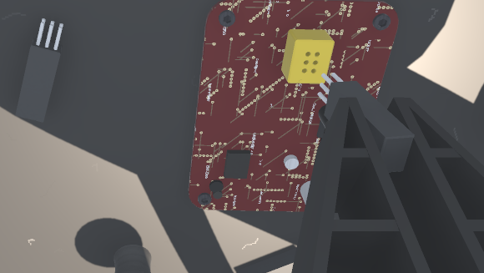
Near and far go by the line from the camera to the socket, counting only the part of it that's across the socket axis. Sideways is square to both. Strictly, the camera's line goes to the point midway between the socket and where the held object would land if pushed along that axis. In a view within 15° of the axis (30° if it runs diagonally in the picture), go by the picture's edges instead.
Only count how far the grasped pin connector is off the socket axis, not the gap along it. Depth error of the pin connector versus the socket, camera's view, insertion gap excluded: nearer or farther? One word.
nearer

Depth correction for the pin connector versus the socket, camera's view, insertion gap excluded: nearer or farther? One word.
farther

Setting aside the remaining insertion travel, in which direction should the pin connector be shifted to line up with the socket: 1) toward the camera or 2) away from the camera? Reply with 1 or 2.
2

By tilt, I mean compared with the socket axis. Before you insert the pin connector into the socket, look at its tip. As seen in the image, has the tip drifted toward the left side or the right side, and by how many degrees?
The left side, 6 degrees

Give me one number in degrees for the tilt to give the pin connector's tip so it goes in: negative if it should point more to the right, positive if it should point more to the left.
-6°
